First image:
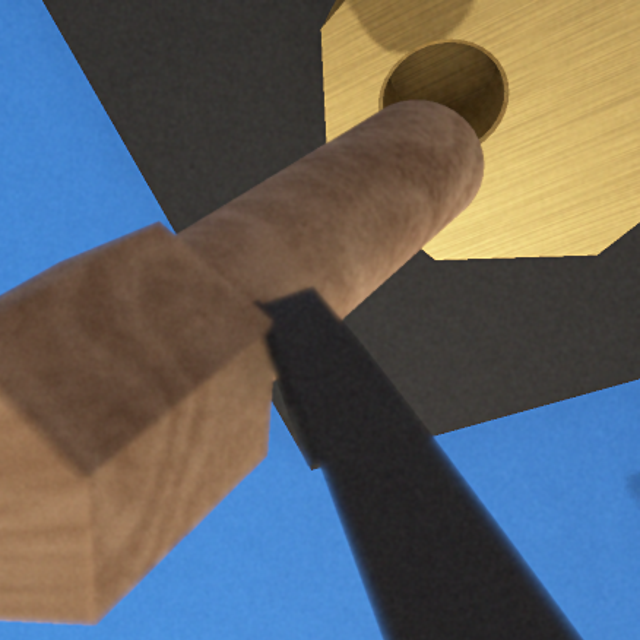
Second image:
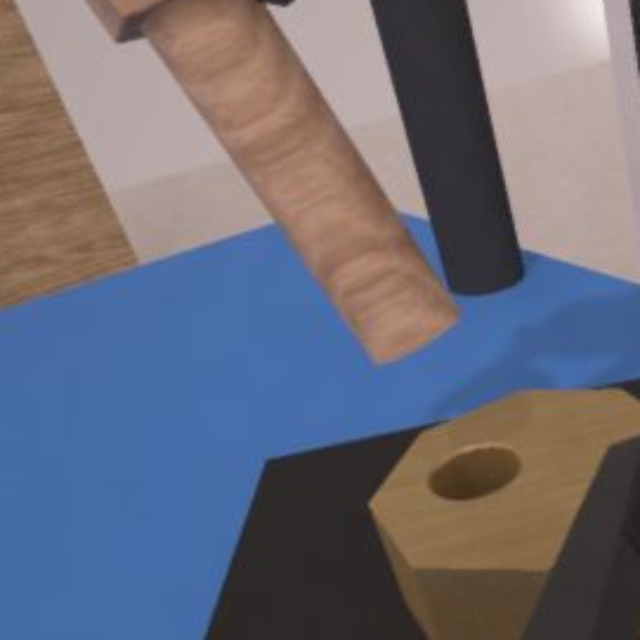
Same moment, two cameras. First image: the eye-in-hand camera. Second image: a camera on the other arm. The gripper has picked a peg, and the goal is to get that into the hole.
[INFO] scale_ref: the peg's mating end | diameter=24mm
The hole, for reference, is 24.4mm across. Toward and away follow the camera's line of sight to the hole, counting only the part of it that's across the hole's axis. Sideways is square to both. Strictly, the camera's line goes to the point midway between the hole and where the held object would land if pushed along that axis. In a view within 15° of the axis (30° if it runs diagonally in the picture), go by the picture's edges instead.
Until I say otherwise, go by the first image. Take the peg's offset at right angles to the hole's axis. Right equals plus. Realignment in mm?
4.3 mm

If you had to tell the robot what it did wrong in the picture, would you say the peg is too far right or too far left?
I'd say it's too far left.

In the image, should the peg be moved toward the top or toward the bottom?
Top

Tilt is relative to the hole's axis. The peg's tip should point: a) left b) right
a

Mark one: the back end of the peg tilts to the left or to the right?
left
